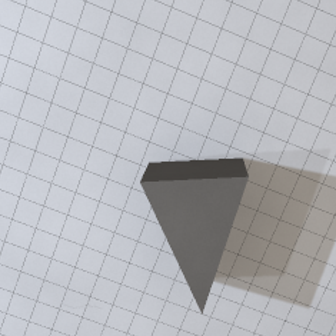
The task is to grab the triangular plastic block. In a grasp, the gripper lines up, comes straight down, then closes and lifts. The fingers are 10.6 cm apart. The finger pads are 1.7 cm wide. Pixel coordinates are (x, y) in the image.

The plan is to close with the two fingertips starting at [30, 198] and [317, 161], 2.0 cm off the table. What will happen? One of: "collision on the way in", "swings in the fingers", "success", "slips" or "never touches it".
success
